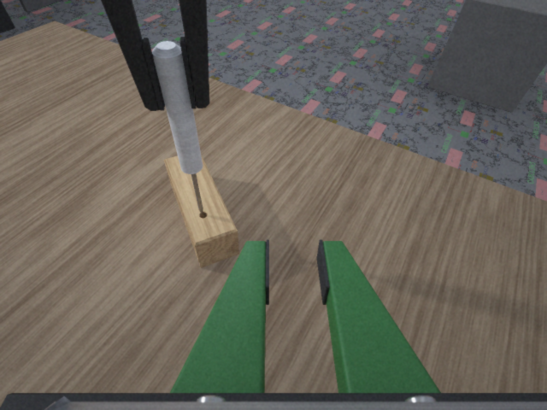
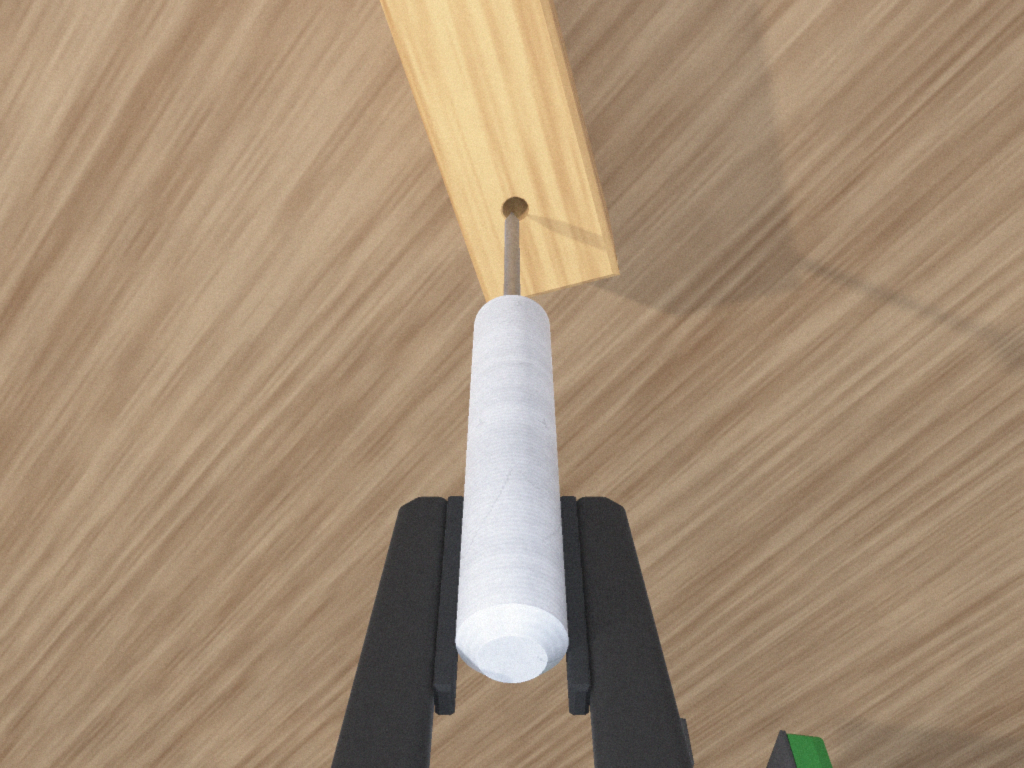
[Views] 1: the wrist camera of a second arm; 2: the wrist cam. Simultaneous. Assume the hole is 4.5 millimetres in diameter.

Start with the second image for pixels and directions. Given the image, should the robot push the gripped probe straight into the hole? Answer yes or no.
Yes. It's lined up and straight, so guide it straight in.
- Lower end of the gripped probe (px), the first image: (201, 213)
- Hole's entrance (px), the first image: (203, 214)
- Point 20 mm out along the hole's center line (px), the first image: (198, 191)
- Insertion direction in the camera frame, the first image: [-0.03, 0.64, 0.77]
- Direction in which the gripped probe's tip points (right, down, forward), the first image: [-0.03, 0.64, 0.77]
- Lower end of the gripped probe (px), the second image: (512, 213)
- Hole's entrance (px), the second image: (515, 209)
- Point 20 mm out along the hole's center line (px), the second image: (516, 266)
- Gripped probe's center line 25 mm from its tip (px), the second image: (512, 286)
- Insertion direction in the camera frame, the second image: [0.00, -0.57, 0.82]
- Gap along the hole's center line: 1.3 mm
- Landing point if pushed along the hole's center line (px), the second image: (511, 209)
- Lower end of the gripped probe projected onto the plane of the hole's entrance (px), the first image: (202, 214)
